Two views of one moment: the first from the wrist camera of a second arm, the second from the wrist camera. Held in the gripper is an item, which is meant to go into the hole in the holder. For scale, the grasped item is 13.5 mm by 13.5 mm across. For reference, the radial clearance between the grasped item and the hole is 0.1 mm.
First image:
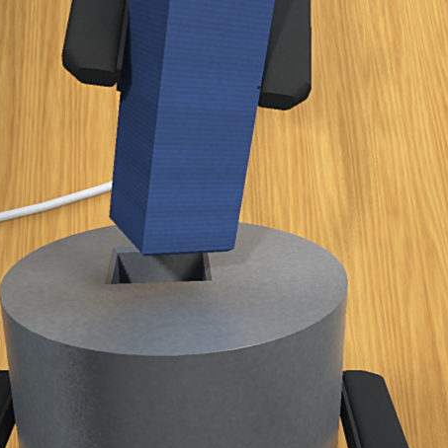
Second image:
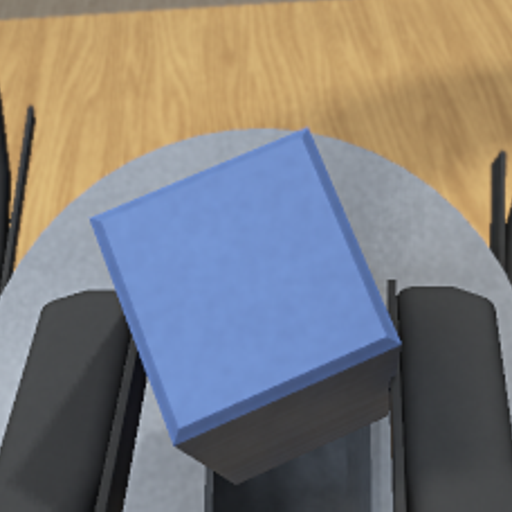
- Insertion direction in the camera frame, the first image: [0.01, 0.94, 0.34]
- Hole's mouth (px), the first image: (159, 262)
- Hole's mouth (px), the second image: (293, 451)

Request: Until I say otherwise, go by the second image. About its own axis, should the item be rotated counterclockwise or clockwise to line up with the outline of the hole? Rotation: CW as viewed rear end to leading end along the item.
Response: Clockwise

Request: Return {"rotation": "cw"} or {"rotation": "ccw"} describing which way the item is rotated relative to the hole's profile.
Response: {"rotation": "ccw"}
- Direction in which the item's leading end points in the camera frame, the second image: [-0.01, 0.35, 0.94]
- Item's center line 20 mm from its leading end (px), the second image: (268, 341)
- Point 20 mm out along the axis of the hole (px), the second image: (322, 441)

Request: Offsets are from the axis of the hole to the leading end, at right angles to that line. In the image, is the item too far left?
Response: Yes

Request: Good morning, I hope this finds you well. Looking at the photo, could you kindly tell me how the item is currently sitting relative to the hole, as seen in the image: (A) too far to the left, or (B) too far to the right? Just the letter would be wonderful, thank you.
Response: A
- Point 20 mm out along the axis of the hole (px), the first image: (154, 132)
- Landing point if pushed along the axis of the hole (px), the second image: (274, 379)
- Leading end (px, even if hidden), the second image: (281, 373)
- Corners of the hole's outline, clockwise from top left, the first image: (117, 248), (202, 245), (206, 278), (110, 282)
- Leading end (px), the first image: (169, 236)

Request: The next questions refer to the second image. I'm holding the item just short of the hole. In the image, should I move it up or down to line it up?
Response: down

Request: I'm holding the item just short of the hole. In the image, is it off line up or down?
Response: up
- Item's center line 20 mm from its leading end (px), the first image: (187, 95)

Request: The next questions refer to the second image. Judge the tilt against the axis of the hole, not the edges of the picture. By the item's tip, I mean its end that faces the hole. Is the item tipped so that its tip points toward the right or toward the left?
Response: Its tip points toward the right.

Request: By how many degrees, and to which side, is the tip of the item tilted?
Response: 8° to the right

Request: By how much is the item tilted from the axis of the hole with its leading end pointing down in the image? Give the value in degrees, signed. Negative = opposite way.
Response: 2

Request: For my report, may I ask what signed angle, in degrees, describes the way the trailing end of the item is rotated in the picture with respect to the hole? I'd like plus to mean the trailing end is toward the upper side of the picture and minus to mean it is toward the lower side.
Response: +2°
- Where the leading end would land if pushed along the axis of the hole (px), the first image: (170, 277)

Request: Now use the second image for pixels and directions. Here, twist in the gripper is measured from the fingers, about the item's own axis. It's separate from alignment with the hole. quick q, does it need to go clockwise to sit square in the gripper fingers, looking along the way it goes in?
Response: yes

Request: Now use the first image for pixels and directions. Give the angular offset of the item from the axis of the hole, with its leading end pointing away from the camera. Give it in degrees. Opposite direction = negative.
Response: 2

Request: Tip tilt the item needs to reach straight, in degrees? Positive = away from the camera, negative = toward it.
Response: -2°

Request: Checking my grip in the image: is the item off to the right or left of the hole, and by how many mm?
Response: Right, 1.6 mm
